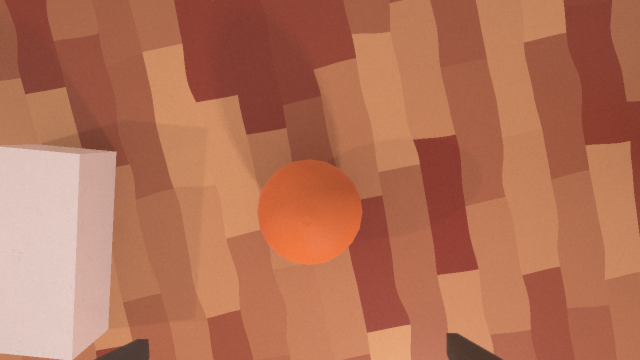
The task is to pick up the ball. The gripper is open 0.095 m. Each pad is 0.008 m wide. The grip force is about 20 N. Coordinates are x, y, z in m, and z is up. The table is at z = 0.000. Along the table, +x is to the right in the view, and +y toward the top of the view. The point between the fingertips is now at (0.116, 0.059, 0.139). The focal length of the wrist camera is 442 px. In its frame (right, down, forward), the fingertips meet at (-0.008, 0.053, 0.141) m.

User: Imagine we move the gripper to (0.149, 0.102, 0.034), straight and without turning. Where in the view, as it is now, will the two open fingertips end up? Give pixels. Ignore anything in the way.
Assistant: (284, 182) and (460, 177)

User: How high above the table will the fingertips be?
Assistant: 0.034 m

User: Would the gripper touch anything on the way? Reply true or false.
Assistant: true

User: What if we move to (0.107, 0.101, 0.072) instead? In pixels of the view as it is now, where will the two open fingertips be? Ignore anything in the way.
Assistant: (185, 193) and (390, 187)
